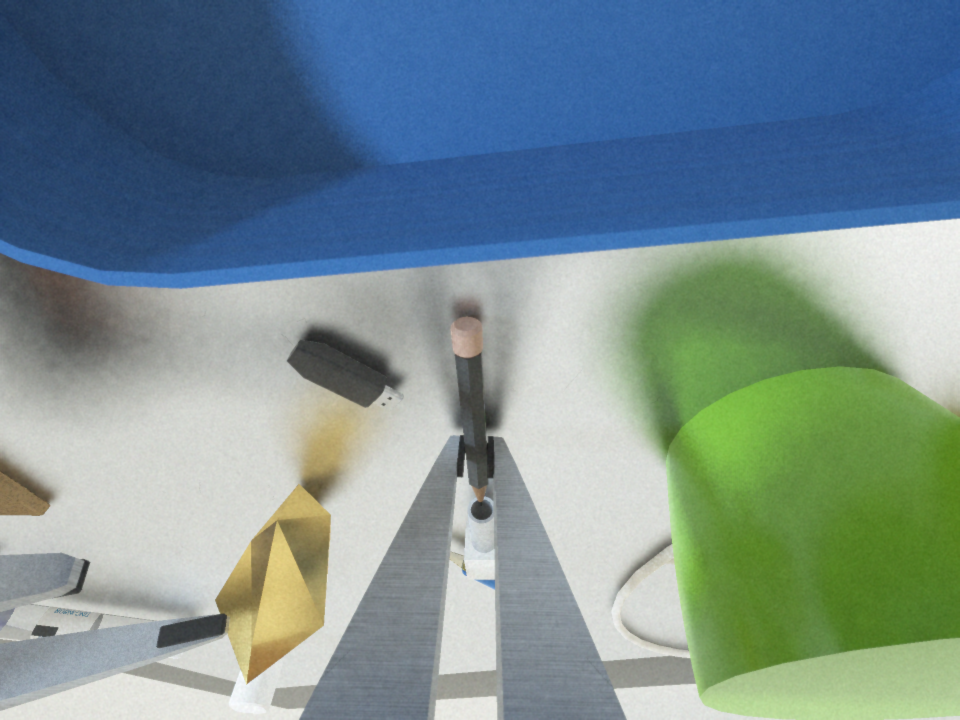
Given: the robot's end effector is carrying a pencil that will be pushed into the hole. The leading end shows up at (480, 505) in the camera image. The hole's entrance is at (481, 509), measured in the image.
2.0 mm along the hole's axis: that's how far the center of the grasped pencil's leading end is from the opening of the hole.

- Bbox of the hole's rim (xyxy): [470, 499, 492, 520]
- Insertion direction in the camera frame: [0.03, 0.73, 0.69]
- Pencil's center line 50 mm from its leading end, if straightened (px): (474, 425)
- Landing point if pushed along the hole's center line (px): (481, 507)

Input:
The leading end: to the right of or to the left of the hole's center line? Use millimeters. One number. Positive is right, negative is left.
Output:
-0.2

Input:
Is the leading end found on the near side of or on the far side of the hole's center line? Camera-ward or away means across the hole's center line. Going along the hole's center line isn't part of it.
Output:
Far side

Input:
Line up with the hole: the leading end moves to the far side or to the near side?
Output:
Near side

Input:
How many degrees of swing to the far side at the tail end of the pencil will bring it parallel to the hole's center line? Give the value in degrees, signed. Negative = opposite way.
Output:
-2
